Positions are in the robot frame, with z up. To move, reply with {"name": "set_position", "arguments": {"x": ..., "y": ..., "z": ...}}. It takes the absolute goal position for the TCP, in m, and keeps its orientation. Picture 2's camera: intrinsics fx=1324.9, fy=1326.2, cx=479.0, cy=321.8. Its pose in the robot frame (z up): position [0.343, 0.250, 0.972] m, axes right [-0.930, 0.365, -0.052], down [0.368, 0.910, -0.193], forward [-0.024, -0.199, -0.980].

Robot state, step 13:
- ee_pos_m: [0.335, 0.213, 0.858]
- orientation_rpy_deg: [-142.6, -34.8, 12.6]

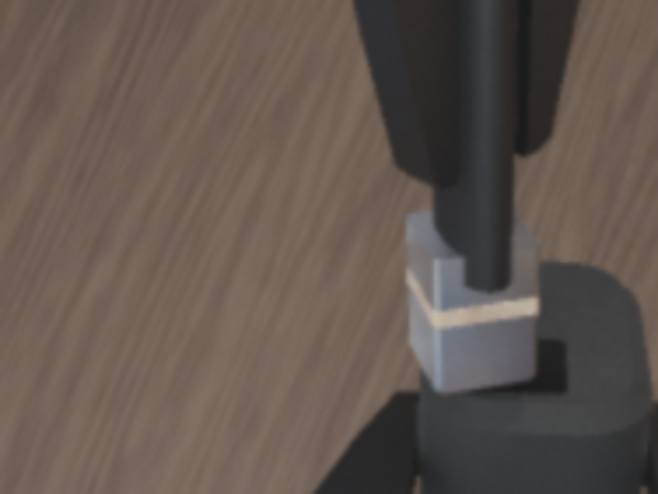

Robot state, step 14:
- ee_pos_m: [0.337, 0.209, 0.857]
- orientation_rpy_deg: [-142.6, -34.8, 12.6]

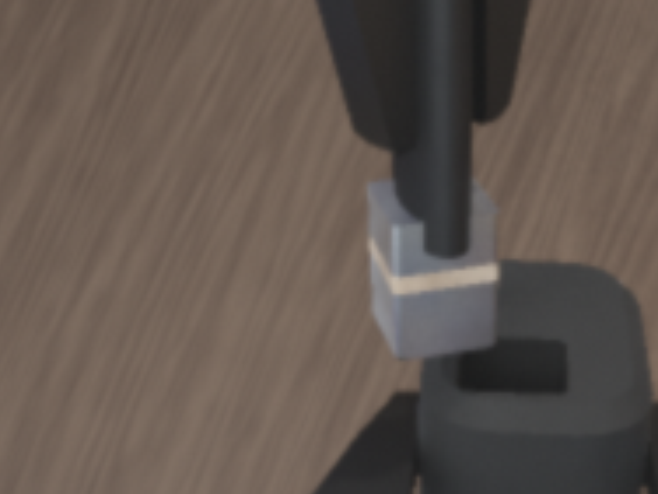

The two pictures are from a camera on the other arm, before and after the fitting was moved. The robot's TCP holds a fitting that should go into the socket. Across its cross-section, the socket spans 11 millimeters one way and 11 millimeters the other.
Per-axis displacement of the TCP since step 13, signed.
[0.002, -0.004, -0.001]
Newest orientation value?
[-142.6, -34.8, 12.6]
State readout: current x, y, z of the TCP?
[0.337, 0.209, 0.857]
